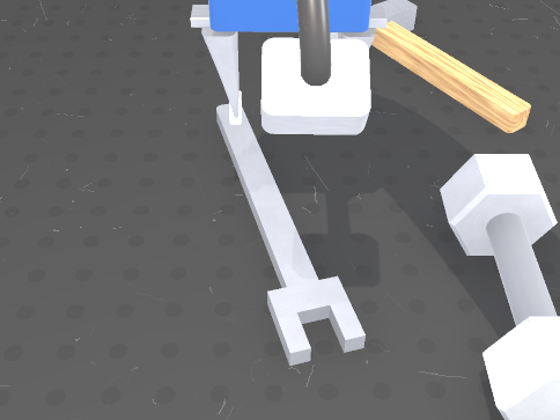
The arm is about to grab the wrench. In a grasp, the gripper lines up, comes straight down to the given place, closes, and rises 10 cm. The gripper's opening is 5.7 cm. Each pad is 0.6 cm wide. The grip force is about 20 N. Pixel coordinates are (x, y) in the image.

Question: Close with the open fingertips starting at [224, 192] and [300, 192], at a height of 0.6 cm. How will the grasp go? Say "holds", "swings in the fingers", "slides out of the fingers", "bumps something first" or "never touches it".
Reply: swings in the fingers
